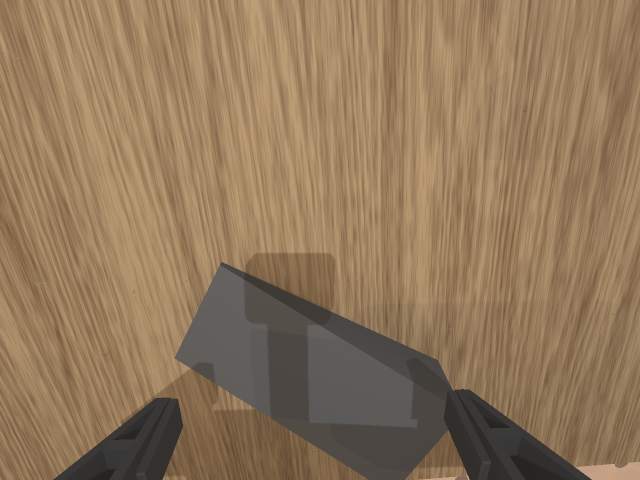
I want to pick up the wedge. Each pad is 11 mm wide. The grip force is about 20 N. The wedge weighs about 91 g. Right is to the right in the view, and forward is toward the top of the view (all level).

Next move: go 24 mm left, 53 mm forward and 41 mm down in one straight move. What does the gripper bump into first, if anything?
Nothing
